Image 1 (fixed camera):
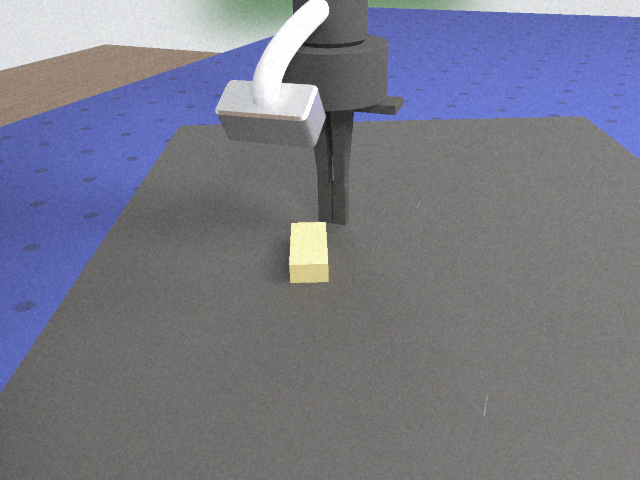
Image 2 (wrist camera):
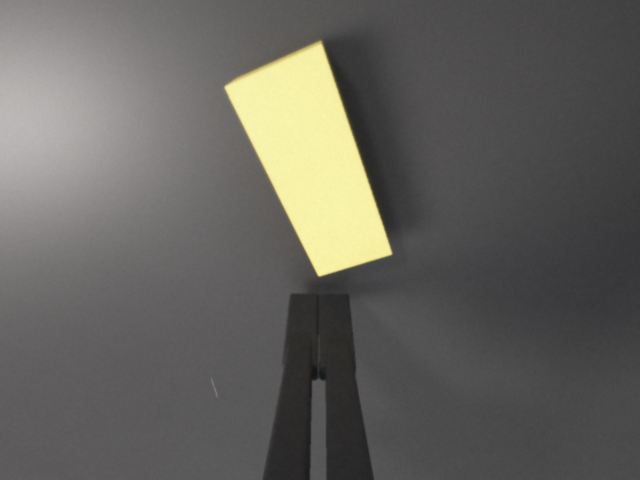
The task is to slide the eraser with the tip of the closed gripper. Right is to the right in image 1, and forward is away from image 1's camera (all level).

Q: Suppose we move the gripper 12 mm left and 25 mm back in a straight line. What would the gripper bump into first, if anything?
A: The eraser
